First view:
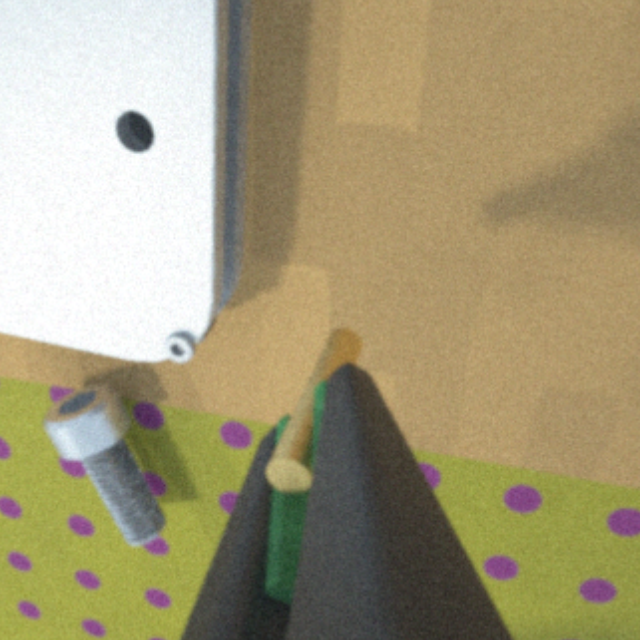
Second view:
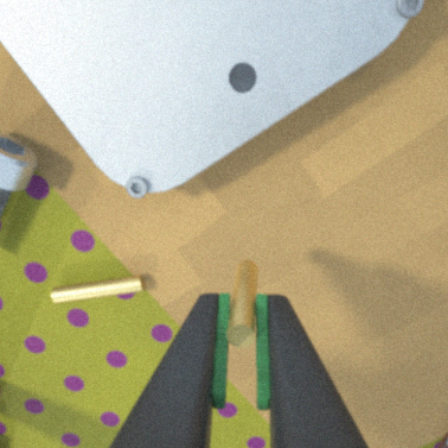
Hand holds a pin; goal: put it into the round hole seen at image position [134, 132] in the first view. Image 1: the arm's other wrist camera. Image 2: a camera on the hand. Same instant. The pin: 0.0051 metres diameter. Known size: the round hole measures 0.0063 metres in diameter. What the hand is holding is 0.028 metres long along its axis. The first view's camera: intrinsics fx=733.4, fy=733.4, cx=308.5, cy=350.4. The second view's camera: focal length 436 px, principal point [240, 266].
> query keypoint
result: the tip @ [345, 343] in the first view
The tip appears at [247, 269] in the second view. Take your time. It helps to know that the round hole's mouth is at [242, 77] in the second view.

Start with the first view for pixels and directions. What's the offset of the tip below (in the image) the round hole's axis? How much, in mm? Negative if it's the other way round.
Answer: 24.4
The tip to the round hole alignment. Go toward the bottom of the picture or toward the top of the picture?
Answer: up
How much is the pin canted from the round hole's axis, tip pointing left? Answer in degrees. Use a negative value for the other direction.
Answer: -1
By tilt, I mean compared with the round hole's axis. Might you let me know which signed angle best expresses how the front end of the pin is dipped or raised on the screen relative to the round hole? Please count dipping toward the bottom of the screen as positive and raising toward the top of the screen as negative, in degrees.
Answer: -2°
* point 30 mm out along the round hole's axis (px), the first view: [16, 201]
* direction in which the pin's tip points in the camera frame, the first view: [0.26, -0.53, 0.80]
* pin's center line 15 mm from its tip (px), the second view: [244, 300]
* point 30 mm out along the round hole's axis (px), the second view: [240, 84]
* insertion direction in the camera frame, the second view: [0.02, -0.42, 0.91]
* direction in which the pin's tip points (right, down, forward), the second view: [0.06, -0.43, 0.90]
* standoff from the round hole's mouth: 10.9 mm
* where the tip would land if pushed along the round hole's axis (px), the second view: [247, 251]
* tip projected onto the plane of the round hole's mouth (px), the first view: [359, 307]
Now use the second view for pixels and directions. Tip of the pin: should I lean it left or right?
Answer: Left.
